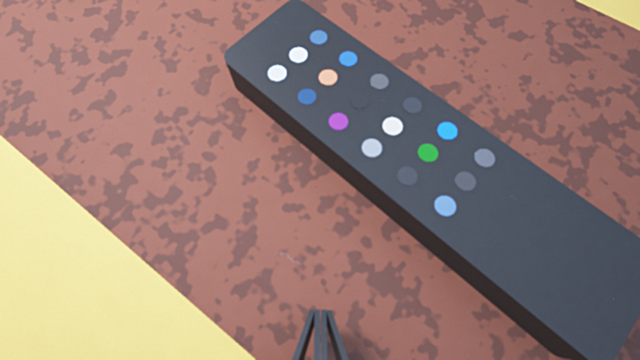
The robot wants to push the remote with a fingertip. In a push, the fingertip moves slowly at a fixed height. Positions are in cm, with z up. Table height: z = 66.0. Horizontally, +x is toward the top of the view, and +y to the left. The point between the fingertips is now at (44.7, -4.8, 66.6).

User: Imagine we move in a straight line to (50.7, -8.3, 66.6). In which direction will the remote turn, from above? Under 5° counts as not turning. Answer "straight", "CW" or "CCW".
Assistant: straight
